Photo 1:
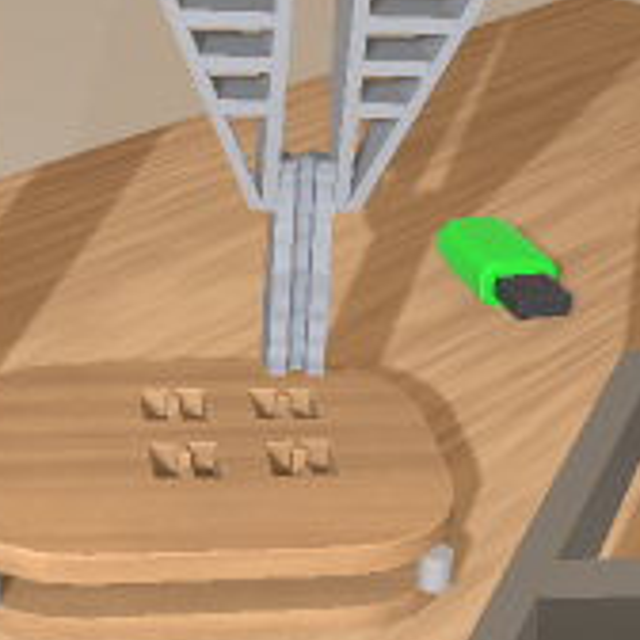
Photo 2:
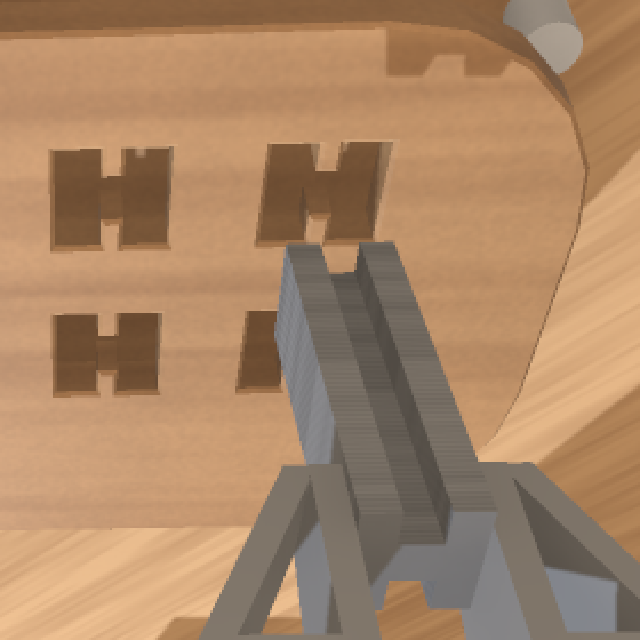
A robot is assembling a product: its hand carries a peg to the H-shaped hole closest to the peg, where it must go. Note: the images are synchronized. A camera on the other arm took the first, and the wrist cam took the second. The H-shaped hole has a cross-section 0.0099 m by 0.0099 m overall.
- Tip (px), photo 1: (291, 366)
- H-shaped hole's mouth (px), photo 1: (285, 403)
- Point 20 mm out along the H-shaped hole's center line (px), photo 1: (292, 290)
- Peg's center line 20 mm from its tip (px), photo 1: (297, 243)
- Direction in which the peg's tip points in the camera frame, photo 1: [-0.07, 0.92, 0.38]
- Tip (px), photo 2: (332, 289)
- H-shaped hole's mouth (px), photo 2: (324, 195)
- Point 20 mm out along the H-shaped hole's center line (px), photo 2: (358, 359)
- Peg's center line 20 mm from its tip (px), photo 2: (378, 437)
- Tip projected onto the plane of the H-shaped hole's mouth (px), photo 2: (319, 226)
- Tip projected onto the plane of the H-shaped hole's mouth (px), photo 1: (288, 412)
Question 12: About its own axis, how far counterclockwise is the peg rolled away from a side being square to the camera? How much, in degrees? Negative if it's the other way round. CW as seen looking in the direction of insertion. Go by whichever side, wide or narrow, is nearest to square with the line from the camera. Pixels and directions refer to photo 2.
-22
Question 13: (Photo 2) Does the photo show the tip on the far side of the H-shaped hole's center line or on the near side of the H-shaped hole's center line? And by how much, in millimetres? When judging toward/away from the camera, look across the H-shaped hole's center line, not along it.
3.0 mm to the far side
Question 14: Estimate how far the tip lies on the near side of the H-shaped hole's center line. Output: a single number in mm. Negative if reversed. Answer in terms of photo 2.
-3.0
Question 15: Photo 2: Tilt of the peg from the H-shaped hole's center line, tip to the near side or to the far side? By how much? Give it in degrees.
8° to the far side
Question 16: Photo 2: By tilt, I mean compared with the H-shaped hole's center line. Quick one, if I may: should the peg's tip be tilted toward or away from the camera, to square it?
Toward
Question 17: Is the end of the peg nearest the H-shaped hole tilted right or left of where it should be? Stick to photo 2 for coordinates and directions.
left
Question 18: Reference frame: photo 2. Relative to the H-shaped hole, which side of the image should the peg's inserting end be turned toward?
Right
